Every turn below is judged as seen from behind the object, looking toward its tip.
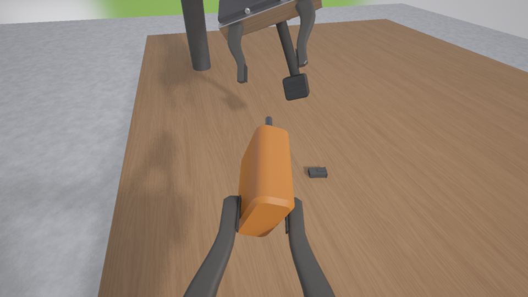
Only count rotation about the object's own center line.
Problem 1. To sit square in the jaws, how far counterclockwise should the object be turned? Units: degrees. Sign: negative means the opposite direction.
19
